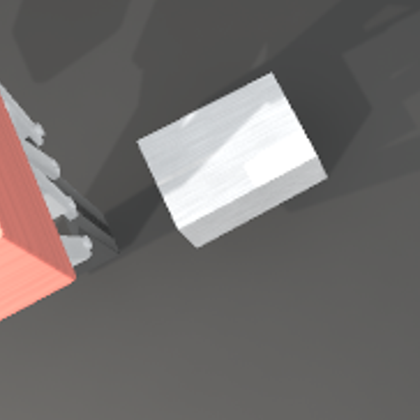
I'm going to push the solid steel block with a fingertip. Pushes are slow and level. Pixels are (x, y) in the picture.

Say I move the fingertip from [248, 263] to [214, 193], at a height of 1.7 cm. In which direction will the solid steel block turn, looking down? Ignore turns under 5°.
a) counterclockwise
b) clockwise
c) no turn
b
